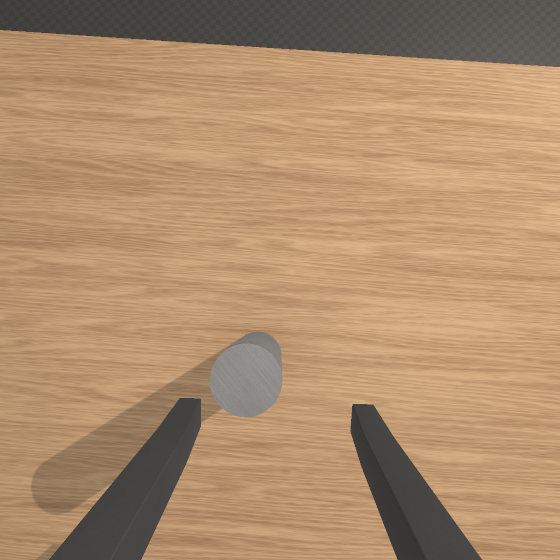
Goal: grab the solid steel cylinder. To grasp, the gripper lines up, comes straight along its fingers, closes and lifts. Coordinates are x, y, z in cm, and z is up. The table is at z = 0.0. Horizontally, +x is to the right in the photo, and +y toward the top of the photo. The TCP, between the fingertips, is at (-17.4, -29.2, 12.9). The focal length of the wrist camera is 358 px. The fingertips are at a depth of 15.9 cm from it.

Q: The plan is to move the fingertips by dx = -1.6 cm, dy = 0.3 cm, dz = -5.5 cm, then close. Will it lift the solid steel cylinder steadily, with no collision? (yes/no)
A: yes

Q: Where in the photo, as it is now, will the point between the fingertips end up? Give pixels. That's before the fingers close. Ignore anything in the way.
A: (250, 383)

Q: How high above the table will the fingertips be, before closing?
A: 7.4 cm

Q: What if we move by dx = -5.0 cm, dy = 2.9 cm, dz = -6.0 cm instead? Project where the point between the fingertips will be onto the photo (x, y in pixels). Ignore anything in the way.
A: (195, 338)

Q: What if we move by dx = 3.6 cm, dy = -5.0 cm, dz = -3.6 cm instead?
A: (343, 492)

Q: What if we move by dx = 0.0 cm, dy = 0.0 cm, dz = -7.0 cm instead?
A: (277, 382)

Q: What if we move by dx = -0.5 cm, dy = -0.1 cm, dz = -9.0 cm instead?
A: (270, 377)

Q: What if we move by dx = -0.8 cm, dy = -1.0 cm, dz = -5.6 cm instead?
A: (263, 405)

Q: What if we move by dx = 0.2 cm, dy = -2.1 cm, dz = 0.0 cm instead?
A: (280, 464)

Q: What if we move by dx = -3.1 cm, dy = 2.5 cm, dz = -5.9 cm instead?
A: (226, 344)
